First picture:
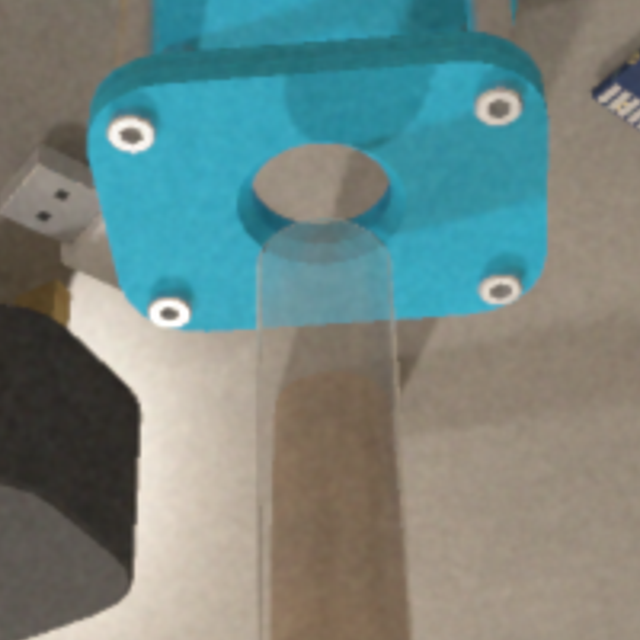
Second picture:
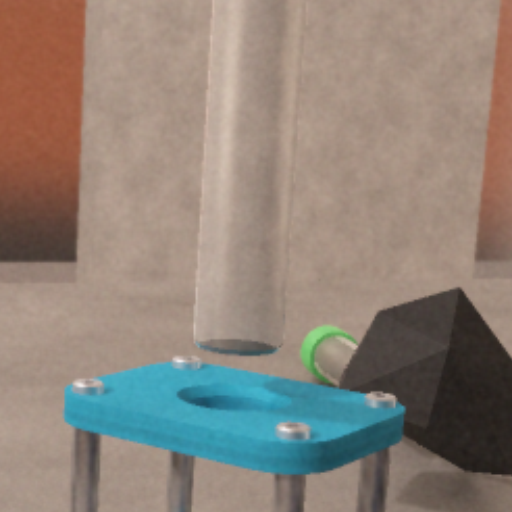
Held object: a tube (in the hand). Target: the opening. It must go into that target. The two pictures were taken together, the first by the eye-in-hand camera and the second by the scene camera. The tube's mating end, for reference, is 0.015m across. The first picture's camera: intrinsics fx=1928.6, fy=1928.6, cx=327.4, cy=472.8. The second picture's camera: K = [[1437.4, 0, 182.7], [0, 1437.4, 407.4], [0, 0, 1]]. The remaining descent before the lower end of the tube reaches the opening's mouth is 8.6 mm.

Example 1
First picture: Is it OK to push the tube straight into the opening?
Yes. It's lined up and straight, so slide it straight in.
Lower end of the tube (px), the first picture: [323, 260]
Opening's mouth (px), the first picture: [321, 205]
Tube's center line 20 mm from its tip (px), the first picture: [328, 400]
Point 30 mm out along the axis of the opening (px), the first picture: [327, 410]
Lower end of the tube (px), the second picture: [237, 347]
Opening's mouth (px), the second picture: [234, 397]
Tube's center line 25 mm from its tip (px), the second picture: [247, 196]
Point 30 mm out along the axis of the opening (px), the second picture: [245, 218]
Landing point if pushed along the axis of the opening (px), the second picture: [234, 397]
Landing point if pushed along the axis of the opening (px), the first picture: [322, 205]
